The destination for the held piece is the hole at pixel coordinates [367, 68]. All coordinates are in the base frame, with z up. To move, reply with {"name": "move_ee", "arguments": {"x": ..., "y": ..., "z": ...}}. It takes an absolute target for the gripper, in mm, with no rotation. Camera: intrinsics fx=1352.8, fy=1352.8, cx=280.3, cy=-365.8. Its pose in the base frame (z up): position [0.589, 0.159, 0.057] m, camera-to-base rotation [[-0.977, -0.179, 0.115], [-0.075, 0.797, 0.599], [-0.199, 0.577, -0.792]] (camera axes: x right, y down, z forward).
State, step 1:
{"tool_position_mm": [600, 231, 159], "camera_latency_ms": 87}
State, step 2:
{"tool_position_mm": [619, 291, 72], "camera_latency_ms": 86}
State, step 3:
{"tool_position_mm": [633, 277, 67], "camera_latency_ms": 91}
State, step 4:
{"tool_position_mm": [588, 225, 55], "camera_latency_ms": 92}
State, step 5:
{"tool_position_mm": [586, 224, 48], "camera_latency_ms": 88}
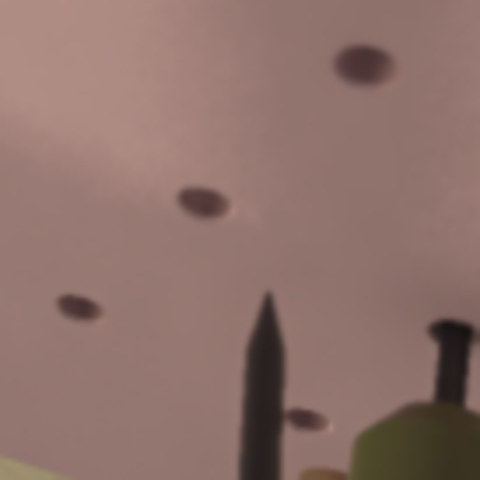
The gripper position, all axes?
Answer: [586, 224, 48]
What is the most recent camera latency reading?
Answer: 88 ms
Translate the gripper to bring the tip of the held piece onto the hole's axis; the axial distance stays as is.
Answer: {"name": "move_ee", "arguments": {"x": 583, "y": 216, "z": 48}}
